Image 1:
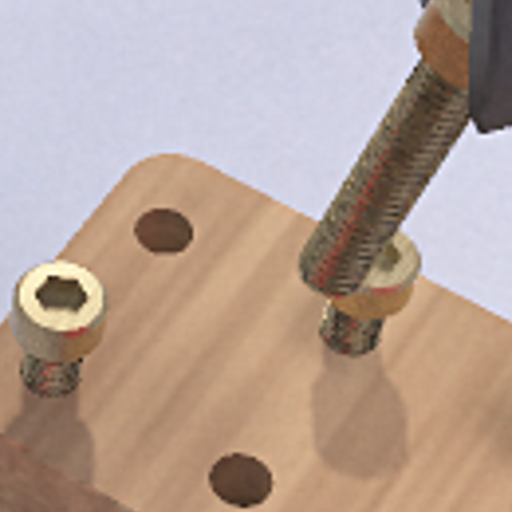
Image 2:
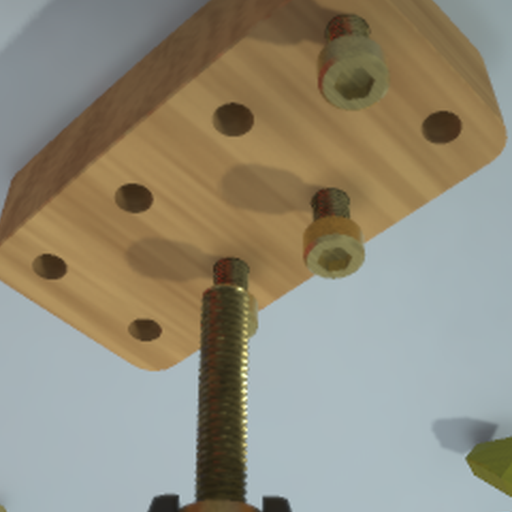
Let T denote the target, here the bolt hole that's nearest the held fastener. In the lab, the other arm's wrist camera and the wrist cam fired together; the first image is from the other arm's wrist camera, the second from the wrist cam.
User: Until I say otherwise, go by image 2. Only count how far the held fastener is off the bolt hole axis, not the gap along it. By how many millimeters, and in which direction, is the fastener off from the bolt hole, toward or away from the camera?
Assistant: 4 mm away from the camera

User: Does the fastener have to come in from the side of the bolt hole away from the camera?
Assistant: Yes

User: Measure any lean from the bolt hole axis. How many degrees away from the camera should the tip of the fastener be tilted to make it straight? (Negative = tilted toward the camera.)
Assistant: 13°
